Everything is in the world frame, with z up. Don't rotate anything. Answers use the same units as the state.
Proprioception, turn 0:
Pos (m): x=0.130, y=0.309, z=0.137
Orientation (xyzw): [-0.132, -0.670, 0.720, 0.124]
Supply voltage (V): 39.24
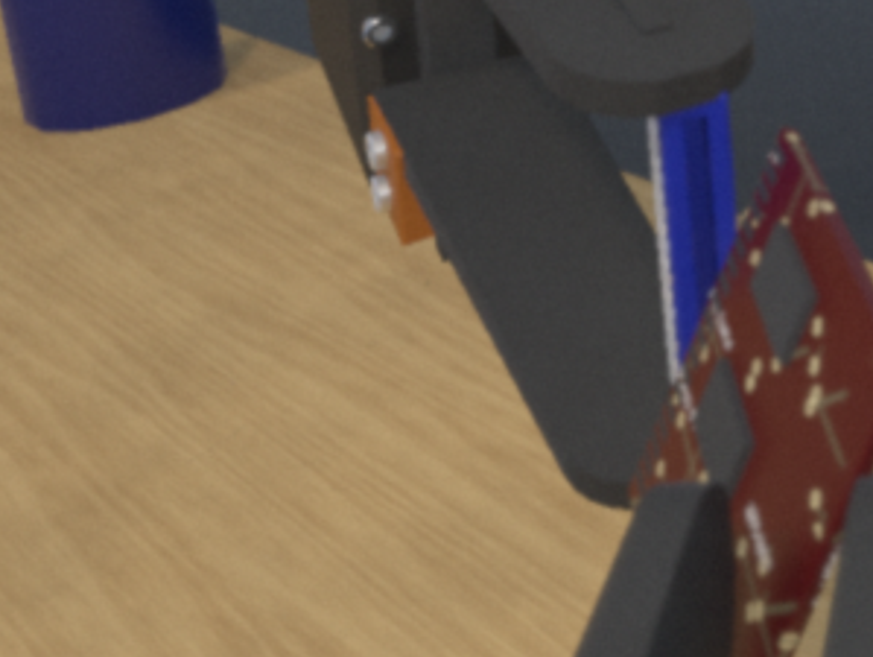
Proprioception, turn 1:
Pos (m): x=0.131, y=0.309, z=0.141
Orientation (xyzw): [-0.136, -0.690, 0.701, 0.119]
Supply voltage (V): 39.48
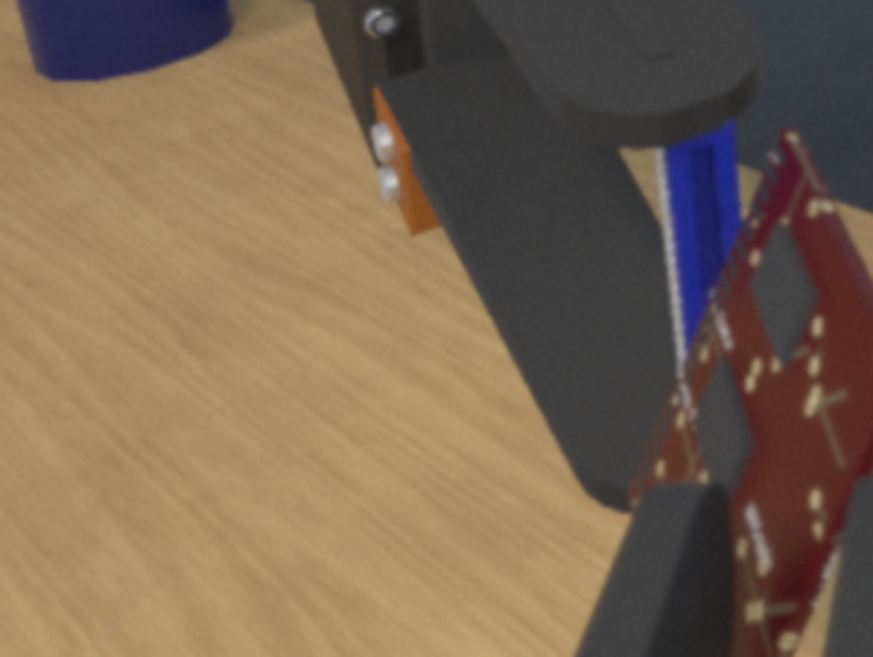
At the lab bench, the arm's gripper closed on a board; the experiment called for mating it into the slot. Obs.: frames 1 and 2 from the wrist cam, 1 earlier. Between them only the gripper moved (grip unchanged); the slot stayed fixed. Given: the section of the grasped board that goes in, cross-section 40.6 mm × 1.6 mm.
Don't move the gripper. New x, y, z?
x=0.131, y=0.309, z=0.141
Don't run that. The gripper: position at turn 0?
x=0.130, y=0.309, z=0.137
